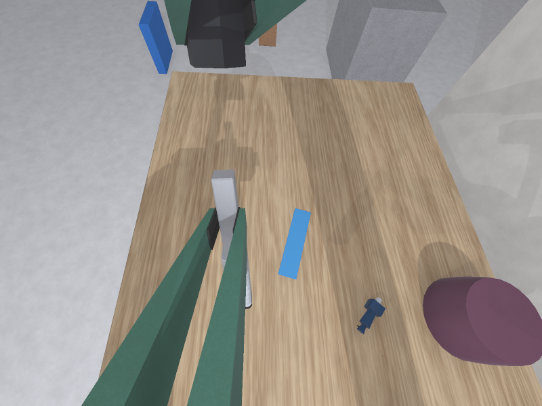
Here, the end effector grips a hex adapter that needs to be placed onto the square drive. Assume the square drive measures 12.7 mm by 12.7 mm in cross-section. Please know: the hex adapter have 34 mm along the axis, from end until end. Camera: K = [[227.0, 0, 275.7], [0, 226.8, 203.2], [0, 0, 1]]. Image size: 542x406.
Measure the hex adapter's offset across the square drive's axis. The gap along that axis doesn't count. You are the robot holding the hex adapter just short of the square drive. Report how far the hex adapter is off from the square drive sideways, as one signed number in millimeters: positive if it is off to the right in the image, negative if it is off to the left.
+5 mm
